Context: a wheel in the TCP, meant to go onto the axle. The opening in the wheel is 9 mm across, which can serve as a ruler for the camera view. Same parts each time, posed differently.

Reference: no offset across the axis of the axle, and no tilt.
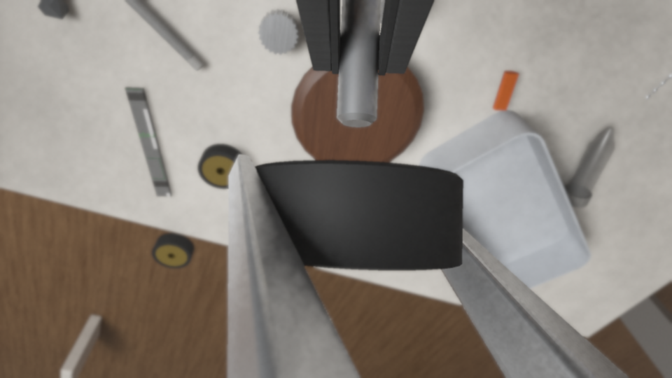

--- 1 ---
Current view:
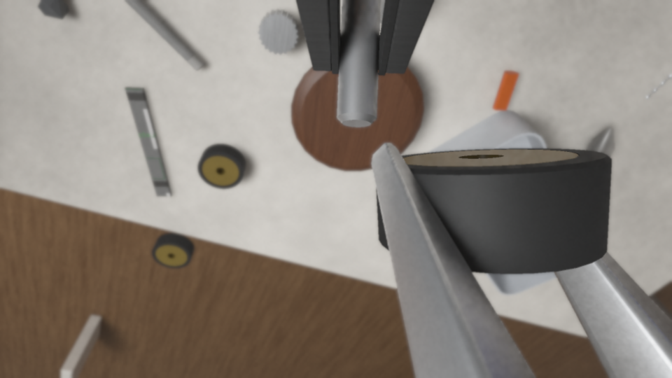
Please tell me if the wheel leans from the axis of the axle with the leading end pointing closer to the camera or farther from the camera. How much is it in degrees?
14.7° closer

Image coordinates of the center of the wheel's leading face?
[480, 156]

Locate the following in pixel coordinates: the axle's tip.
[356, 123]

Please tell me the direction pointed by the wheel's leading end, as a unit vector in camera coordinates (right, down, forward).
[-0.07, -0.98, -0.16]

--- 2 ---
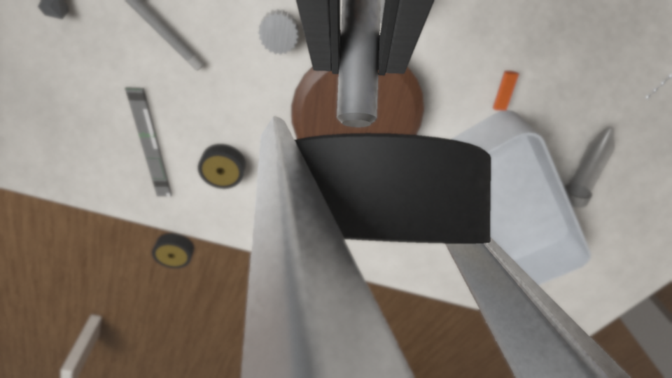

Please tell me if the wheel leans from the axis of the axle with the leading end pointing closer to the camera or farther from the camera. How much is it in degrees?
0.0°

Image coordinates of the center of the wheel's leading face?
[379, 156]

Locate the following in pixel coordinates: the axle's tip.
[356, 123]

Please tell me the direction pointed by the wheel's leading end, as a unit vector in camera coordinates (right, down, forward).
[0.04, -1.00, 0.08]
